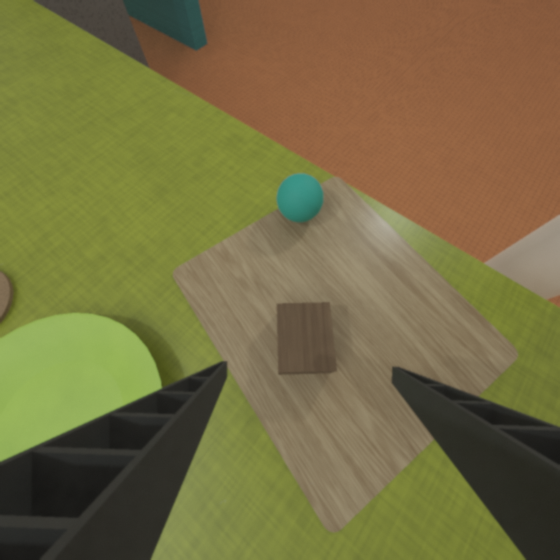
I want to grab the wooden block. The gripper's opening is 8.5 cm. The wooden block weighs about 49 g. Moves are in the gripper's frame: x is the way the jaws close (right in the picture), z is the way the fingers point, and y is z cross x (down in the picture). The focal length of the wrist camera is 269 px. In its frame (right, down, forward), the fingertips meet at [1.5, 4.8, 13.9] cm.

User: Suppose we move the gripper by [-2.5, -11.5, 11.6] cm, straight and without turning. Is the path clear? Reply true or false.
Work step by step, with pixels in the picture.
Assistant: Path of the gripper's tip: [309, 372] to [274, 203]
Height above the table: 10.9 cm to 5.2 cm
Nothing is in the way.
Answer: true

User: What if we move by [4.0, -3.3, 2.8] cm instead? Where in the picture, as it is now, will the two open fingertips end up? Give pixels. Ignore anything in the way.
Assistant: [301, 302] and [440, 306]

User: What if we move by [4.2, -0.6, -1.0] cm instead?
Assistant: [311, 366] and [490, 372]

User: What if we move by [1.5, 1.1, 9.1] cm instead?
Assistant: [267, 343] and [366, 346]

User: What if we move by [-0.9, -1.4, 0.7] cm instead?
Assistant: [214, 339] and [371, 343]

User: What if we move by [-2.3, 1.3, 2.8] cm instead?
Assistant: [199, 371] and [335, 376]

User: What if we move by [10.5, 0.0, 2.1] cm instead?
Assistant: [411, 361] and [556, 366]

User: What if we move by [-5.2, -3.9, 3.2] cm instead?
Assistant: [156, 287] and [291, 290]

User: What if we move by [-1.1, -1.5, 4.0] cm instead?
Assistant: [223, 324] and [351, 328]
